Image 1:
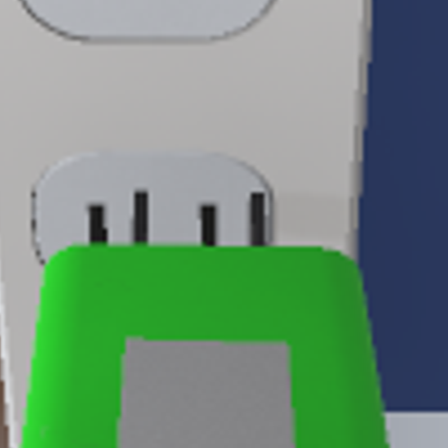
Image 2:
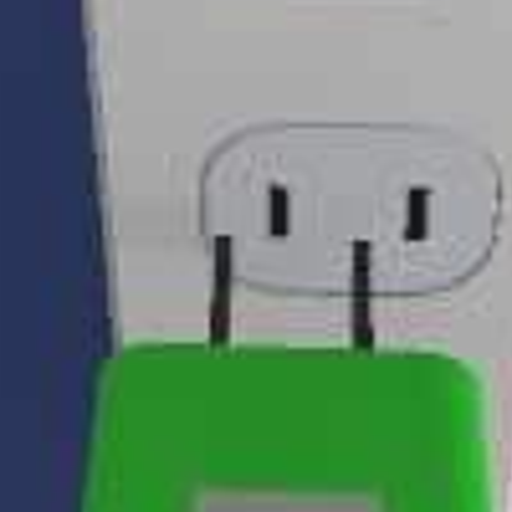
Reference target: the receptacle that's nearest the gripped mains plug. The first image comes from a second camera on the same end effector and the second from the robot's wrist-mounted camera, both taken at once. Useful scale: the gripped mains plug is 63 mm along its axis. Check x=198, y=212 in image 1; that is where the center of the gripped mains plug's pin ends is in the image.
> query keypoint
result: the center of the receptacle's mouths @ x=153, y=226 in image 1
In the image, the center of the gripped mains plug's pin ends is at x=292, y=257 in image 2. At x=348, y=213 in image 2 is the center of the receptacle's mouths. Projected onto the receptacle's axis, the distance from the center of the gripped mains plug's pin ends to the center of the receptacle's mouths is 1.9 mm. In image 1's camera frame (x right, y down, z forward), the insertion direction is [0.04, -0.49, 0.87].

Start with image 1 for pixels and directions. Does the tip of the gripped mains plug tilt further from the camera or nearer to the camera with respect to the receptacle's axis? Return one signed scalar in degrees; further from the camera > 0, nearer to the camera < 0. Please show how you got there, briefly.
If it were straight, the gripped mains plug would be seen about 43° from end-on
It's seen about 39° from end-on
Its tail end leans 43 - 39 = 4° nearer to the camera, so its tip points further from the camera
Answer: 4
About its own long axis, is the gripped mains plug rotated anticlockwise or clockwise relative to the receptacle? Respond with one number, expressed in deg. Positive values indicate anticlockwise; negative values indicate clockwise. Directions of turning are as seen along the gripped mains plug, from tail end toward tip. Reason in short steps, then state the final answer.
Across its tip, its midline runs from x=134, y=211 to x=262, y=213
Matched to the receptacle, that would run from x=134, y=212 to x=262, y=212
So it's rolled about 1° clockwise
Answer: -1
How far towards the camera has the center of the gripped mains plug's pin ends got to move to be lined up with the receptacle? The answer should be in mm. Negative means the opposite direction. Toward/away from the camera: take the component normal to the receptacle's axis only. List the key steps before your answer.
Image 1: tip at x=198, y=212, receptacle at x=153, y=226
Image 2: tip at x=292, y=257, receptacle at x=348, y=213
Let g be the gap along the axis, d the offset away from image 1's camera, and s the offset to the right in image 1
s ≈ 5.1 mm
In image 1 it looks -1.7 mm out along the axis: 0.69 g + 0.73 d - 0.02 s = -1.7
In image 2 it looks 4.0 mm out along the axis: 0.7 g - 0.71 d - 0.05 s = 4.0
Solving: g = 2.0 mm, d = -4.1 mm
Answer: -4.1
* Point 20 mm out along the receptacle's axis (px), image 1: x=148, y=365
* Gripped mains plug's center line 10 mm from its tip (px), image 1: x=199, y=274
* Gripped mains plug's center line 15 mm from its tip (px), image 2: x=289, y=392
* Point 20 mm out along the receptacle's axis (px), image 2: x=353, y=384
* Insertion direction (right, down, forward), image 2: [0.05, -0.58, 0.81]
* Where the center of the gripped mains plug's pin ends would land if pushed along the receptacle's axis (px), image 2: x=292, y=242
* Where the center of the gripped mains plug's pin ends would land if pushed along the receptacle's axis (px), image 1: x=198, y=200
